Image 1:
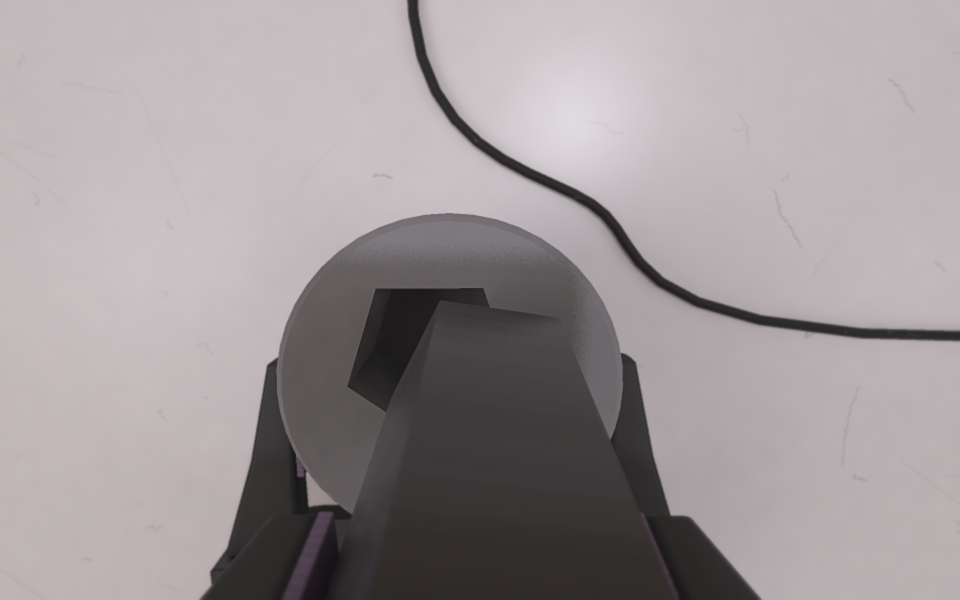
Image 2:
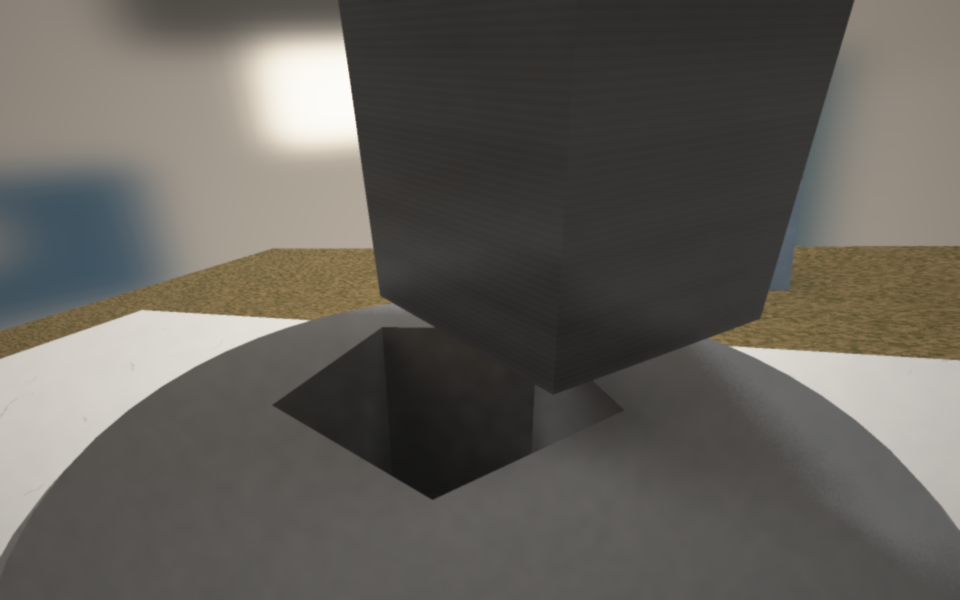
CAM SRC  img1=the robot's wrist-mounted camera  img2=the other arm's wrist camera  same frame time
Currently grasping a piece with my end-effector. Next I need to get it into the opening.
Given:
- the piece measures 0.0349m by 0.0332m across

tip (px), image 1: (487, 381)
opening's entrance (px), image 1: (431, 359)
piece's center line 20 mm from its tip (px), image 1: (488, 447)
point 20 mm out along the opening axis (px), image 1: (422, 394)
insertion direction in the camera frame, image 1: [-0.02, -0.17, 0.98]
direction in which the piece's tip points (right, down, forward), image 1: [0.00, -0.33, 0.94]
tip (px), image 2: (559, 279)
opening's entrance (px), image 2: (451, 379)
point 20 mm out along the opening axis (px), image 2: (448, 201)
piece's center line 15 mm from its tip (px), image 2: (569, 127)
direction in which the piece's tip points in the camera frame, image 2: [0.03, 0.88, 0.48]
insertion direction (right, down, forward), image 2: [0.00, 0.94, 0.33]
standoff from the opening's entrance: 12.2 mm
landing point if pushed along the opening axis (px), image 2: (553, 384)
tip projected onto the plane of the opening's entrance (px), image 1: (485, 362)
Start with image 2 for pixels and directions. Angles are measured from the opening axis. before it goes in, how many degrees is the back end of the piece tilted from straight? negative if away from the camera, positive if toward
+9.6°
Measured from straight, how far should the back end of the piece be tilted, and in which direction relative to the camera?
9.6°, away from the camera
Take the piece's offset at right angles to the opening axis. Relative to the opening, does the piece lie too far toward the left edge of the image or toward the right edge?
It lies too far toward the right edge.
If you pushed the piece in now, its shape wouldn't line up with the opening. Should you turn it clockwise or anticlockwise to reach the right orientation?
Turn it anticlockwise.
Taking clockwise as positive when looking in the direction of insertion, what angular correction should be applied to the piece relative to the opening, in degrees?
-8.7°
